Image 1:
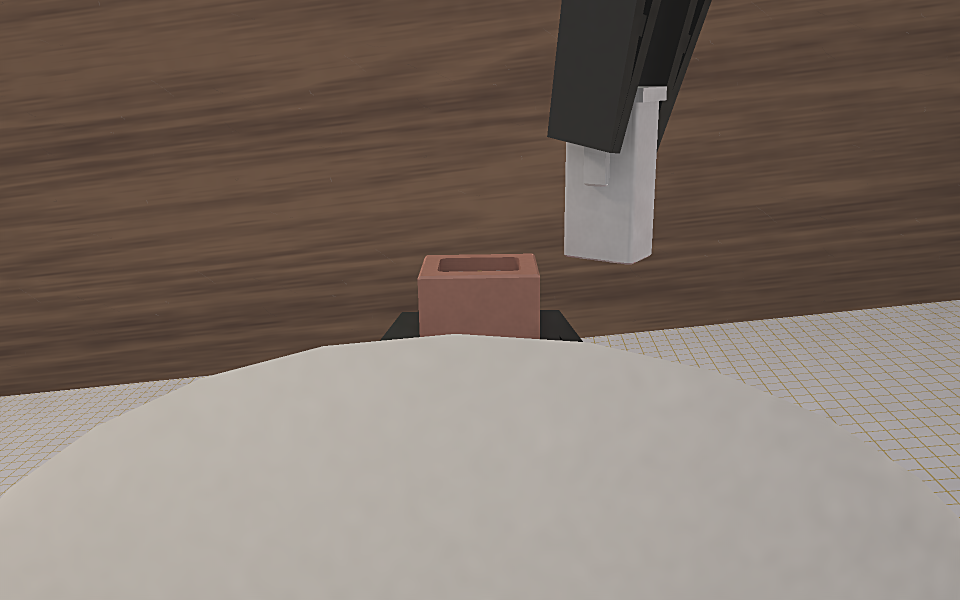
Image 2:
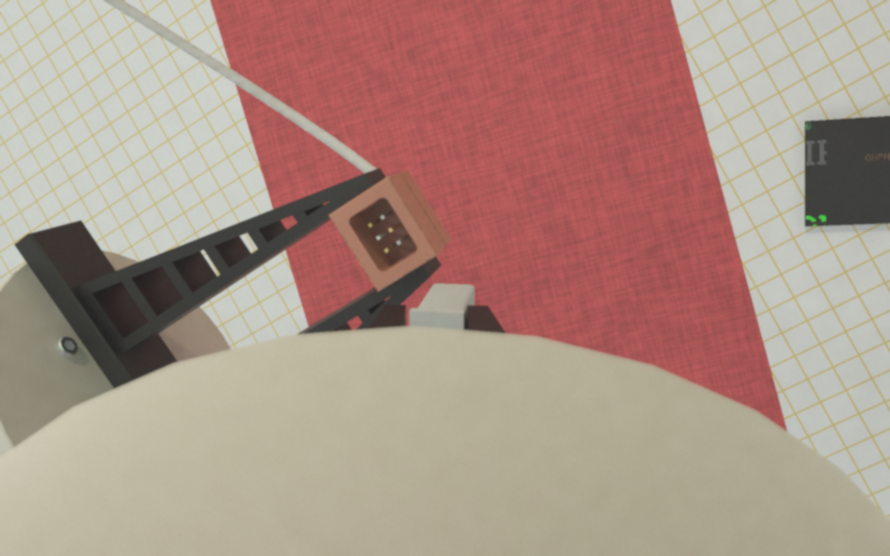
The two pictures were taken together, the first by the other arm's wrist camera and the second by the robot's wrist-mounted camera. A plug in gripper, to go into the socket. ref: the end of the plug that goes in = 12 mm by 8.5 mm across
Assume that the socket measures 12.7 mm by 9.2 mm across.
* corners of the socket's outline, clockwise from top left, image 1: (440, 258), (518, 256), (520, 270), (436, 271)
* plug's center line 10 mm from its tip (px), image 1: (609, 193)
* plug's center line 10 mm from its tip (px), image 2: (447, 326)
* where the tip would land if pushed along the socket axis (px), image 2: (453, 312)
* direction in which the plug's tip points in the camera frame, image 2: [0.12, -0.20, 0.97]
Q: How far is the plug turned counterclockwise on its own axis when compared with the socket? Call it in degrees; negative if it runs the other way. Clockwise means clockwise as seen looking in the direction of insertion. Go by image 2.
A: -33
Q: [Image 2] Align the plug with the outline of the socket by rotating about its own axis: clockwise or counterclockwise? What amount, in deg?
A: 33 degrees counterclockwise
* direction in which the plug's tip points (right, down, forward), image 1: [0.01, 0.96, 0.27]
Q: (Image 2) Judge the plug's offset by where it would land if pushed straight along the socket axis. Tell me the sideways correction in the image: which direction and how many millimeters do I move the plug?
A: Left, 14.1 mm
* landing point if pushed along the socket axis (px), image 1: (607, 257)
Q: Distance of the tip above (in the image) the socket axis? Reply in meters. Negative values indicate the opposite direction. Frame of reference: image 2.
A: -0.0155
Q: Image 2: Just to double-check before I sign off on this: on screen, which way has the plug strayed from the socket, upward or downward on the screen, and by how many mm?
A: Downward, 15.5 mm
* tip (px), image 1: (607, 255)
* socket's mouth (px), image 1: (479, 264)
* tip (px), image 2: (453, 313)
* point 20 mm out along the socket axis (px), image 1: (476, 134)
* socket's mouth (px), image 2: (382, 234)
